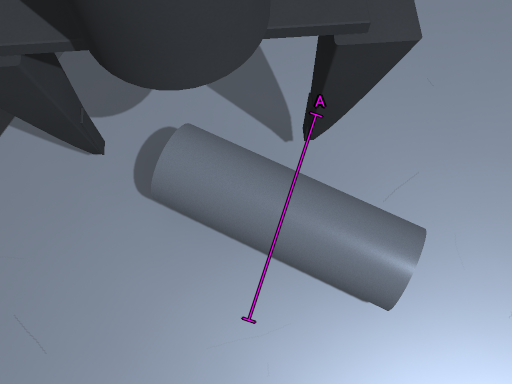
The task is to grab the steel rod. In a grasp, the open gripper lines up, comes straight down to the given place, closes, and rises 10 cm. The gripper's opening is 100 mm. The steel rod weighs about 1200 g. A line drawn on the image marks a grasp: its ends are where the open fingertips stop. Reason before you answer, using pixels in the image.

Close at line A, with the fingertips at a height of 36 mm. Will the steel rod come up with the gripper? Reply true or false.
Open fingertips: (248, 320) and (316, 114)
Way in: clear.
The fingers overlap it by 5 mm from their tips.
They meet a corner or a slope.
That's too steep for friction to hold.
Answer: false
